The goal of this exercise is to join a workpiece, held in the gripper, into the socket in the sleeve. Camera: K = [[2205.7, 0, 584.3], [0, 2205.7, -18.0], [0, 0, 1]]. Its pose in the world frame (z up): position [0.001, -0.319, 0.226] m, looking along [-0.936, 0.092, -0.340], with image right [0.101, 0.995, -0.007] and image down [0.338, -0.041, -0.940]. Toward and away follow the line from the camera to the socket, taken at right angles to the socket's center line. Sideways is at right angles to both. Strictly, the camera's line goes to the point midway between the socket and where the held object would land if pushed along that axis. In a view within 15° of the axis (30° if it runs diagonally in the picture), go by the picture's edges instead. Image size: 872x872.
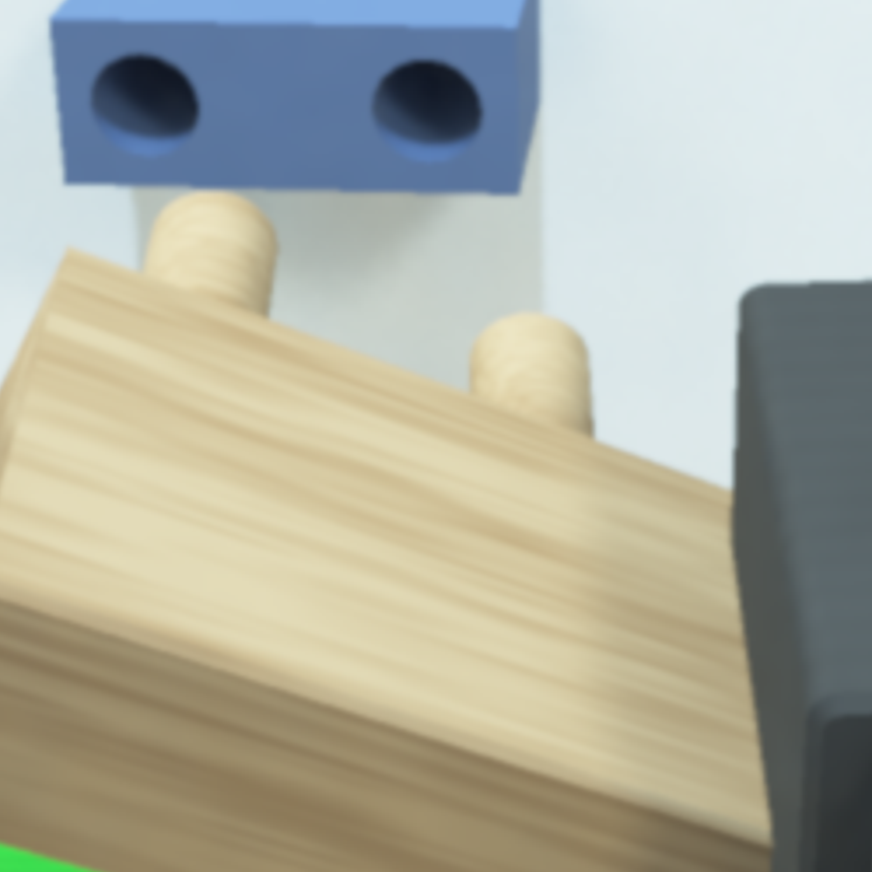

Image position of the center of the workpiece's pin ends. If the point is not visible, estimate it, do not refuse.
(375, 297)

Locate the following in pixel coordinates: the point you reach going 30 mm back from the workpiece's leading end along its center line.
(344, 757)

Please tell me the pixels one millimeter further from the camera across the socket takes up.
14.6

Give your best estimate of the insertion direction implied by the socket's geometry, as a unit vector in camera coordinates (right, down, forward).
[0.07, -0.34, 0.94]

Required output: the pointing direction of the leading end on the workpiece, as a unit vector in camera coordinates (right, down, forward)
[-0.04, -0.48, 0.87]

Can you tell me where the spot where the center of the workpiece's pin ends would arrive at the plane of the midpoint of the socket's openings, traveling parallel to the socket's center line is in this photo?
(436, 114)

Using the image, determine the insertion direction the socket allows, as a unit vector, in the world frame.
[-0.99, 0.17, 0.00]

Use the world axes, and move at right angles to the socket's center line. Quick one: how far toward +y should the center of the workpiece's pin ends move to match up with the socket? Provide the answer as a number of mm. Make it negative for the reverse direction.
-9.3

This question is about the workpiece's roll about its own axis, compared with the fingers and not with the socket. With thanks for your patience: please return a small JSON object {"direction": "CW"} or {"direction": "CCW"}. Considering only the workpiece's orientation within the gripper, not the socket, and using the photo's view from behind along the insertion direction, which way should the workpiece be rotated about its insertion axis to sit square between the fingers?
{"direction": "CCW"}

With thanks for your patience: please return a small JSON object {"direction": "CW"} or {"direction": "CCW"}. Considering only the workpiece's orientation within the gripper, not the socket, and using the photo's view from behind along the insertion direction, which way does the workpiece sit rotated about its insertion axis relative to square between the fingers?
{"direction": "CW"}

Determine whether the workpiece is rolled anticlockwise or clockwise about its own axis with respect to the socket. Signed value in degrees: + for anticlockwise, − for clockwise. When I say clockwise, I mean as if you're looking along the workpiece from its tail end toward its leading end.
-28

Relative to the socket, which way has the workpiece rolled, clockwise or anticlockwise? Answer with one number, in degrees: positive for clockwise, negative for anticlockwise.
+28

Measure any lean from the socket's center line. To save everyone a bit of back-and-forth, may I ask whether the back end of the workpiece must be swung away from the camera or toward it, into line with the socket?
Toward

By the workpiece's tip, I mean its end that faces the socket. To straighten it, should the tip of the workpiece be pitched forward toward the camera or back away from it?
The tip should be pitched back away from the camera.

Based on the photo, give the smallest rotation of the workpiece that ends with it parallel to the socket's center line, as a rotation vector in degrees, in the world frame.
[-2, -9, -6]

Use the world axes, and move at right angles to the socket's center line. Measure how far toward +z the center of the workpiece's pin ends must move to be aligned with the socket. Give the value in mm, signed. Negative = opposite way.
+0.2

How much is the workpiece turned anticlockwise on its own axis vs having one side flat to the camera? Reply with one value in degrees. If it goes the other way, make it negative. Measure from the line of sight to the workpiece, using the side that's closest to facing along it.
-21

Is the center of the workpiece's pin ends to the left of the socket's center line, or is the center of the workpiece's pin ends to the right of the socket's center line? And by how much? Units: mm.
right, 8.8 mm

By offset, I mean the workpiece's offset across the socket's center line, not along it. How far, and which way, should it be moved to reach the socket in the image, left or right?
8.8 mm left

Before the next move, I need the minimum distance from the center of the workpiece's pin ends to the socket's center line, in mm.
9.4 mm
